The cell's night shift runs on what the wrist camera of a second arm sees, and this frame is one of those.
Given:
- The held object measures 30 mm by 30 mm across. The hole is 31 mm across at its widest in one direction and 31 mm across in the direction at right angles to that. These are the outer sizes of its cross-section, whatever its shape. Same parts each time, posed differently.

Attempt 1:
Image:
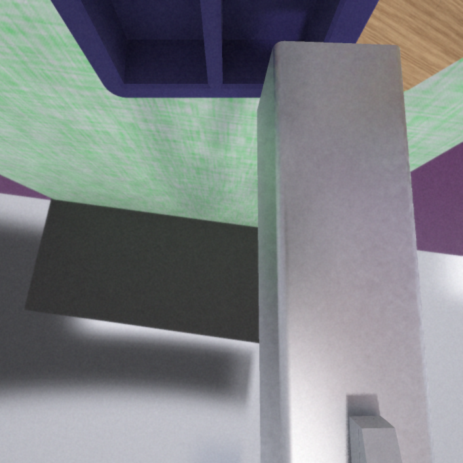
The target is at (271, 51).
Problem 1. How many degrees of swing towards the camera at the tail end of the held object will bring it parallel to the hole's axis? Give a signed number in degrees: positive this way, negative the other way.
2

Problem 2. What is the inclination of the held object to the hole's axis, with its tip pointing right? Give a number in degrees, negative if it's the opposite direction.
1

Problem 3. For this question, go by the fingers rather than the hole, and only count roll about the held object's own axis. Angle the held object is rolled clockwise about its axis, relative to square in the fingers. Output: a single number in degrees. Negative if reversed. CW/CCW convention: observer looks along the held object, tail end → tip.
0

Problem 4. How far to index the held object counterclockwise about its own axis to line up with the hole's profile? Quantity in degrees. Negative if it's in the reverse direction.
2

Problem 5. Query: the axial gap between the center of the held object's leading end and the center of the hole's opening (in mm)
17.0 mm

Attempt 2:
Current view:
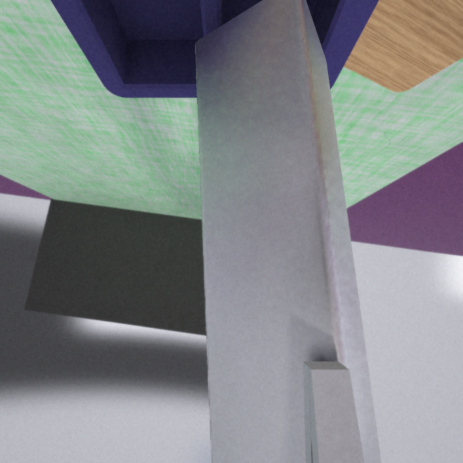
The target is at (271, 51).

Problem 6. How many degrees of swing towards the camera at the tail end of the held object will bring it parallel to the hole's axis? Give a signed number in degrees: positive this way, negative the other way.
0

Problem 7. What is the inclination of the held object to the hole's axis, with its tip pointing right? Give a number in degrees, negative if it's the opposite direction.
-3

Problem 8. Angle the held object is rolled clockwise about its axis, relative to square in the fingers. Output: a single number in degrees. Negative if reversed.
-31

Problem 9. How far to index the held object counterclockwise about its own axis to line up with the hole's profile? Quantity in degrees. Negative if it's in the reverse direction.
-31

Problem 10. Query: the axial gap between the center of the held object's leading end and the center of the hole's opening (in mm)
5.5 mm

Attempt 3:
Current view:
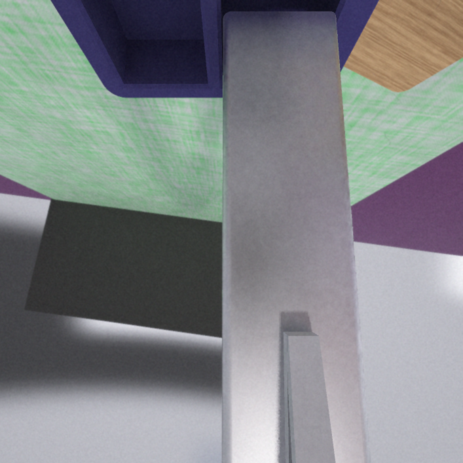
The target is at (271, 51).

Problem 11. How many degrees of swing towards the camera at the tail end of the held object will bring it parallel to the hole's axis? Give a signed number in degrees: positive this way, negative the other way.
0

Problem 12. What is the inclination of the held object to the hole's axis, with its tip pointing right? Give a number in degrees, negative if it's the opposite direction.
0

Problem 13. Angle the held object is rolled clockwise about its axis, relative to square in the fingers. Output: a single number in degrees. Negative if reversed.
0

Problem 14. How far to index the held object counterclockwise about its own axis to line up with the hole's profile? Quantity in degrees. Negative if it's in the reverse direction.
0

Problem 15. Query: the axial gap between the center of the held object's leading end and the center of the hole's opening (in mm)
2.1 mm

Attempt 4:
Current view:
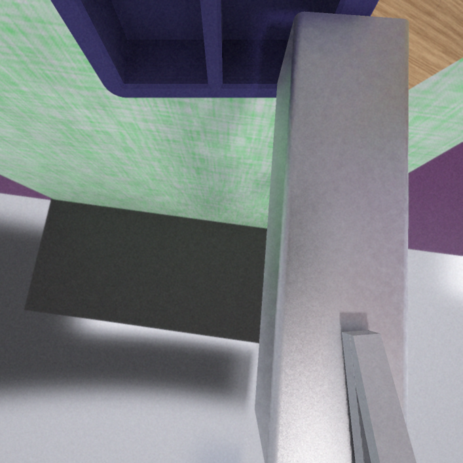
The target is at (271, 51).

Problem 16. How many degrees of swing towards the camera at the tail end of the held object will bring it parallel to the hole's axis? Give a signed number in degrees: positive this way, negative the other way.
1

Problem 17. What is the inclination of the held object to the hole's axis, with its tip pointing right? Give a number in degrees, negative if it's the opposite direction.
5

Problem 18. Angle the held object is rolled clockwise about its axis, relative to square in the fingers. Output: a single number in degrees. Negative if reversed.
-5

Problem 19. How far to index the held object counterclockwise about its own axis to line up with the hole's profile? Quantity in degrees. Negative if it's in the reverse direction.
0

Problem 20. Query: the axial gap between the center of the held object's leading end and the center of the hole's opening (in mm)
2.8 mm

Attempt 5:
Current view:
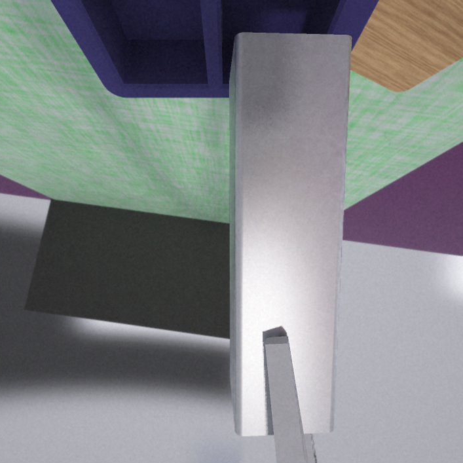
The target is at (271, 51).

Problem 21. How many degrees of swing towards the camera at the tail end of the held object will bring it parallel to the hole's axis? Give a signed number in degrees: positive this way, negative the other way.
16

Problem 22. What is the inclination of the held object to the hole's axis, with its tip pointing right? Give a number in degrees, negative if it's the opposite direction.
3

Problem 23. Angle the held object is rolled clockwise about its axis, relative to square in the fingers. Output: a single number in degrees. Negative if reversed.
16

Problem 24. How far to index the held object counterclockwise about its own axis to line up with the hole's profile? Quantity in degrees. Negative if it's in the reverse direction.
3

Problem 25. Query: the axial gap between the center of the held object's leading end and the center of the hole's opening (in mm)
6.4 mm

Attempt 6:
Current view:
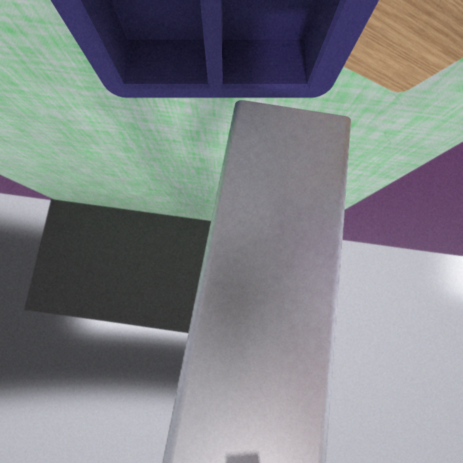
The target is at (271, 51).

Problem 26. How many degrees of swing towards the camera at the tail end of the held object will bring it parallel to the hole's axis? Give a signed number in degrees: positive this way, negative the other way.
-7

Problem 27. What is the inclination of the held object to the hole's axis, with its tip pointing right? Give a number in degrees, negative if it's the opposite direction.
9

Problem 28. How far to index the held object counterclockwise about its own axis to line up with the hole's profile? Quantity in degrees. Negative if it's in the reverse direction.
0

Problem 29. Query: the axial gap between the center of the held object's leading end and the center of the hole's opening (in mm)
29.7 mm

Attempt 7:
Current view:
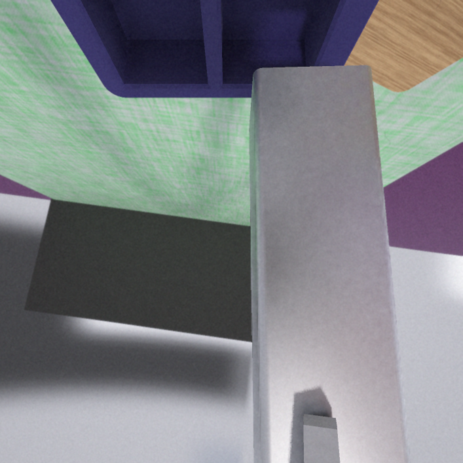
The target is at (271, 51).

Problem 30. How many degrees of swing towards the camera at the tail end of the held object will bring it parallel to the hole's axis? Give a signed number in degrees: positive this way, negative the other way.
0

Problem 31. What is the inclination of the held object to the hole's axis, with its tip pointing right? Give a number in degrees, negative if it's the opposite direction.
0

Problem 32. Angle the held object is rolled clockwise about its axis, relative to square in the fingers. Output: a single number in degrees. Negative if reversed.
15

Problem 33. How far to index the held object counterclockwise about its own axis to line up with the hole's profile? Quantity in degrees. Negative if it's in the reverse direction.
-2

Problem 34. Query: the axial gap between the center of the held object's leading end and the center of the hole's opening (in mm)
18.1 mm
